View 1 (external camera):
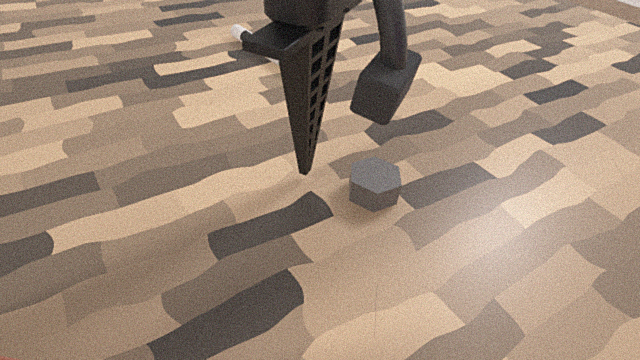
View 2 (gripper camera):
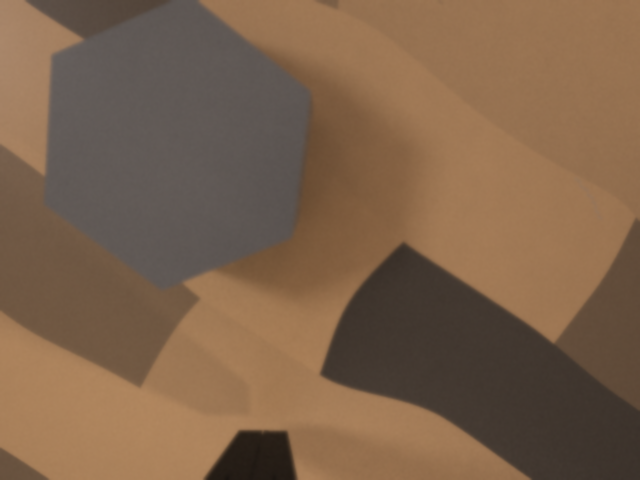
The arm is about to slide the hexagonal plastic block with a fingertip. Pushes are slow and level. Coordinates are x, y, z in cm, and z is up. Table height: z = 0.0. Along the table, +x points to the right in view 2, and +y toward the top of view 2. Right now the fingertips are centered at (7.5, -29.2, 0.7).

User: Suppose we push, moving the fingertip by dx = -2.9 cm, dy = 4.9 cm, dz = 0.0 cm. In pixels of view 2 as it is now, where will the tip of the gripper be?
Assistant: (80, 171)

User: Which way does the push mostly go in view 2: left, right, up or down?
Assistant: up

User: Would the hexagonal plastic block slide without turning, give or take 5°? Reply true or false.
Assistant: false

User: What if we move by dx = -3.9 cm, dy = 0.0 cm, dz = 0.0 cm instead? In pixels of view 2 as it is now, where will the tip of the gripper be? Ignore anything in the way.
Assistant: (42, 445)
